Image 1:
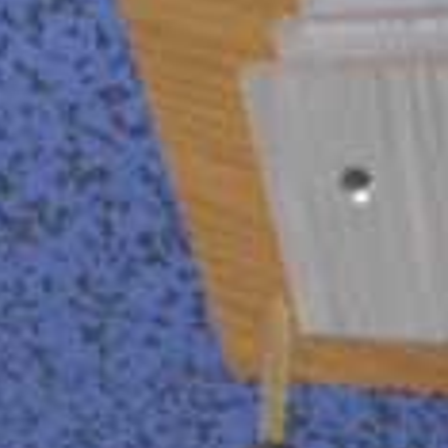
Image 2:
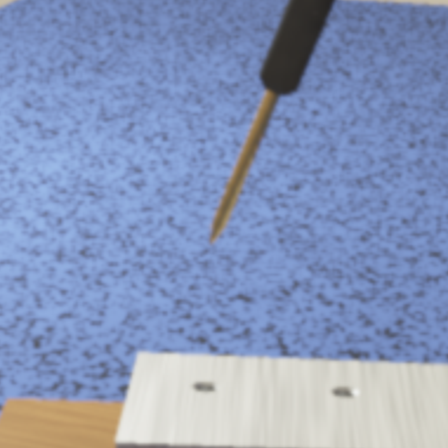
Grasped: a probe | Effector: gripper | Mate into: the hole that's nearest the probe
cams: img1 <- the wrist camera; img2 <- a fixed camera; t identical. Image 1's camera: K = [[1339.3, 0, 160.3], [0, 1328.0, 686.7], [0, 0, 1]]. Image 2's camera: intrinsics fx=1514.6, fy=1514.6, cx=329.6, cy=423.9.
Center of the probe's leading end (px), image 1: (280, 295)
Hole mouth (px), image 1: (356, 183)
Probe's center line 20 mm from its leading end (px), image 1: (274, 379)
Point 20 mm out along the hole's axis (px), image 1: (312, 258)
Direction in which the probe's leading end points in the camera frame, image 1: [0.09, -0.78, 0.61]
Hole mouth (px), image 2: (205, 386)
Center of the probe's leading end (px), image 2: (210, 244)
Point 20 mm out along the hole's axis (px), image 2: (207, 302)
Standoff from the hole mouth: 33 mm
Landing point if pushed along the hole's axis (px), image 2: (207, 382)
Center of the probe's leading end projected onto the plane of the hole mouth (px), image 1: (356, 170)

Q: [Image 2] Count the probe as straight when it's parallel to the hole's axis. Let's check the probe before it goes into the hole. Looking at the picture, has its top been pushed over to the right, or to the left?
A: Right

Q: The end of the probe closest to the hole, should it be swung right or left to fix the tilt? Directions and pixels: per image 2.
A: It should be swung right.

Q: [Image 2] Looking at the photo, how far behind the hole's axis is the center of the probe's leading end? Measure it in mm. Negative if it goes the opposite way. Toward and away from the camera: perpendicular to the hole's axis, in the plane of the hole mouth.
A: 2
